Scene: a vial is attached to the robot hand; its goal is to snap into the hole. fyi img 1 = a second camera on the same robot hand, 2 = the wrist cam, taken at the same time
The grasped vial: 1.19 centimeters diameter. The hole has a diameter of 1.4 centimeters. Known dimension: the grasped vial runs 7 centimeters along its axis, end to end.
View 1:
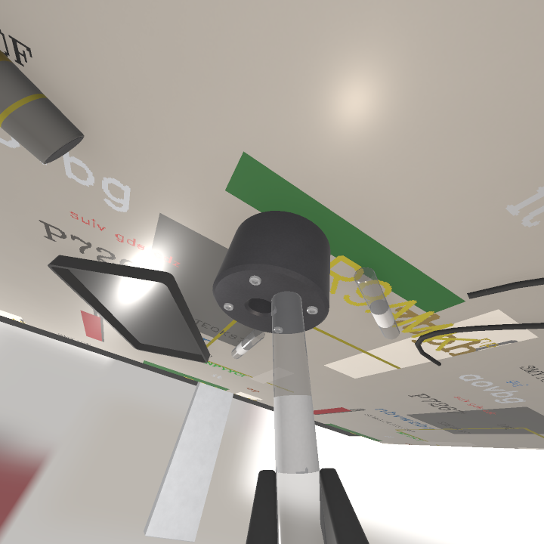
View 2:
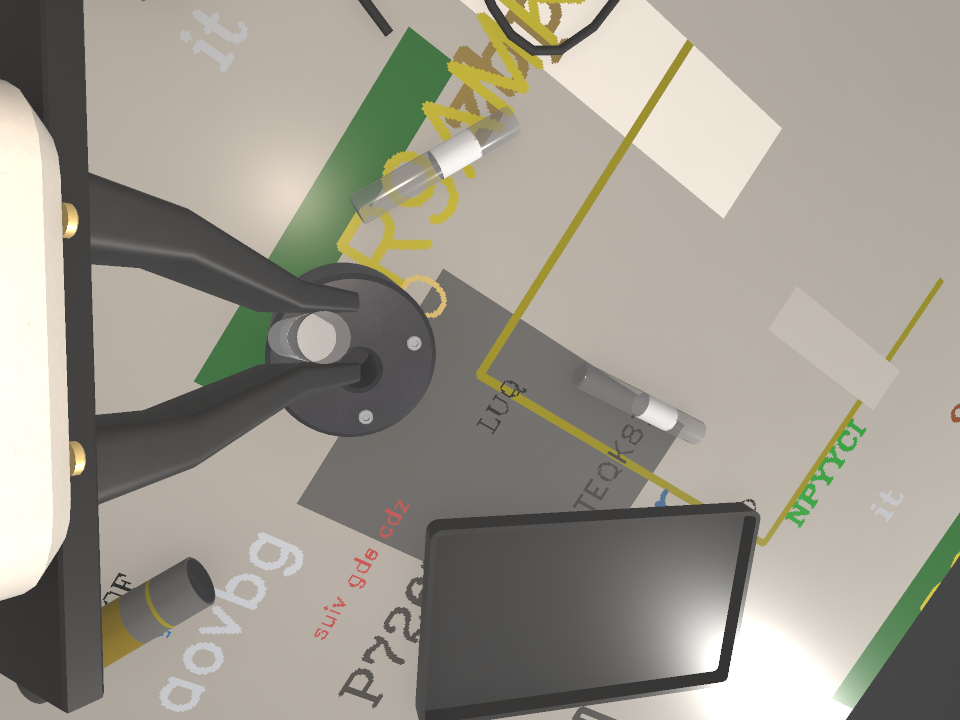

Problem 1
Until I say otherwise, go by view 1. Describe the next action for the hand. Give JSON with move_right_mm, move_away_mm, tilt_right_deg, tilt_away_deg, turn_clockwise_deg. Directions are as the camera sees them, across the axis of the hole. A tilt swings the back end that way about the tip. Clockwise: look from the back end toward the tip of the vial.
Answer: {"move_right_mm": -10.2, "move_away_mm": 25.1, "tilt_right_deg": -12, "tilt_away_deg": -6, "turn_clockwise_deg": 0}
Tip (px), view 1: (286, 297)
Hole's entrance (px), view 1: (260, 308)
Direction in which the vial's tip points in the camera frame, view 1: [-0.02, -0.83, 0.56]
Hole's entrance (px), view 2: (358, 370)
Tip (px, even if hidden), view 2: (286, 337)
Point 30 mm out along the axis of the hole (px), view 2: (368, 394)
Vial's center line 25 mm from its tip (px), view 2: (297, 337)
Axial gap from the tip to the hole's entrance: 8.0 mm
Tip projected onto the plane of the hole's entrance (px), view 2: (287, 333)
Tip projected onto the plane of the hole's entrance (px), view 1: (288, 282)
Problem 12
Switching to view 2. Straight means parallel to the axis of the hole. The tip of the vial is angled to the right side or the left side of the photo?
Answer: It is angled to the left side.
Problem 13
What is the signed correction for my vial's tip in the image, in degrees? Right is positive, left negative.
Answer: 8°
